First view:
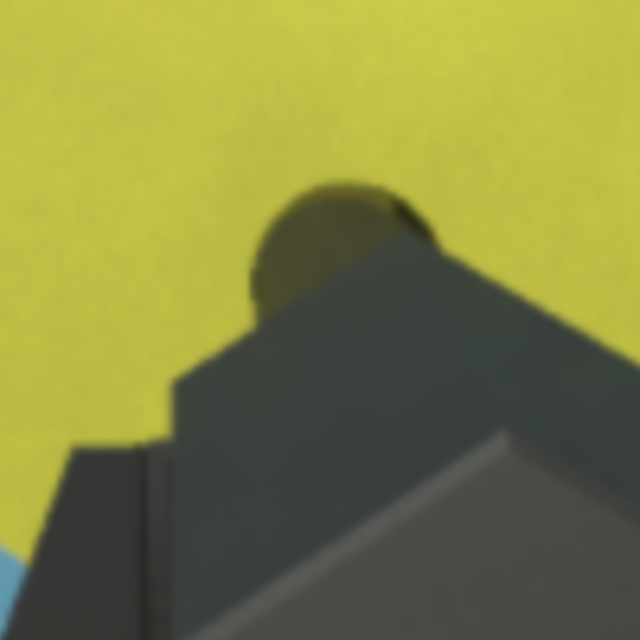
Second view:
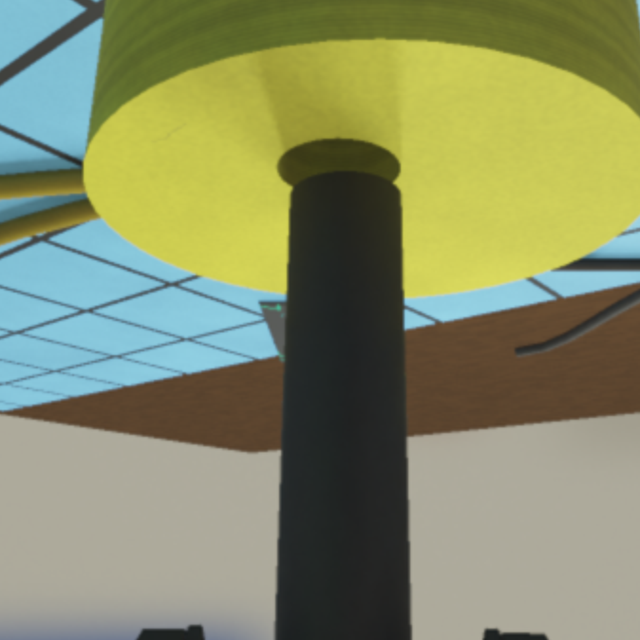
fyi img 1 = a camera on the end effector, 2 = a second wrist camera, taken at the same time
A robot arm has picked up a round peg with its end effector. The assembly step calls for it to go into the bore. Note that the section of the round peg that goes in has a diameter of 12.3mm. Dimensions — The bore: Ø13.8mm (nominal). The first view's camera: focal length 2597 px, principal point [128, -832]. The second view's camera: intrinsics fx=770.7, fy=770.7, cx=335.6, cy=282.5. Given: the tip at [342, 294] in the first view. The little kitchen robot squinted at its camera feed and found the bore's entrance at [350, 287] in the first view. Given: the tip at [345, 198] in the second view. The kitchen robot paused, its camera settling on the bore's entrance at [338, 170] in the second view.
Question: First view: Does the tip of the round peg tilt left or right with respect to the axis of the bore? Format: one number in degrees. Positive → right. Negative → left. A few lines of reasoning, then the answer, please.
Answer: Tip at [342, 294]
50 mm back along its center line: [412, 509]
If it were straight, that would be at [412, 495]
The difference has a component of 0.1 px left
At about 20.57 px/mm, that's 0.1 / 20.57 = 0.0 mm
Its tail end leans asin(0.0 / 50) = 0° that way
So: 0
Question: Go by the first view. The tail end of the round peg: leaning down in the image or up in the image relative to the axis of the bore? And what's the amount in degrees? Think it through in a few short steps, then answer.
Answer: Tip at [342, 294]
50 mm back along its center line: [412, 509]
If it were straight, that would be at [412, 495]
The difference has a component of 14.4 px down in the image
At about 22.4 px/mm, that's 14.4 / 22.4 = 0.6 mm
Its tail end leans asin(0.6 / 50) = 1° that way, so its tip points up in the image
So: Down, 1°
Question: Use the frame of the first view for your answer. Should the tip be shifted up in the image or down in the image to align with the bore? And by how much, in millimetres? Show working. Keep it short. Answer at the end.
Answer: Tip at [342, 294], bore at [350, 287]
Gap along the axis ≈ 3.3 mm
Pushed straight in, it lands at [338, 284]
Its miss has a component of 2.7 px up in the image
Scale that way ≈ 15.6 px/mm
Offset = 2.7 / 15.6 = 0.2 mm
So: Down, 0.2 mm
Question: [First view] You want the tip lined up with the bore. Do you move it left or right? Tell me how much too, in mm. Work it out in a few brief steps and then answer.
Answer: Tip at [342, 294], bore at [350, 287]
Gap along the axis ≈ 3.3 mm
Pushed straight in, it lands at [338, 284]
Its miss has a component of 11.5 px left
Scale that way ≈ 14.57 px/mm
Offset = 11.5 / 14.57 = 0.8 mm
So: Right, 0.8 mm
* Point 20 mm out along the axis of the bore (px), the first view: [373, 350]
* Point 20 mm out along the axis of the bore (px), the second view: [337, 344]
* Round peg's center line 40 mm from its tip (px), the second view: [343, 590]
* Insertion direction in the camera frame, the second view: [0.01, -0.94, 0.34]
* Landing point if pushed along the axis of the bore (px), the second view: [345, 170]
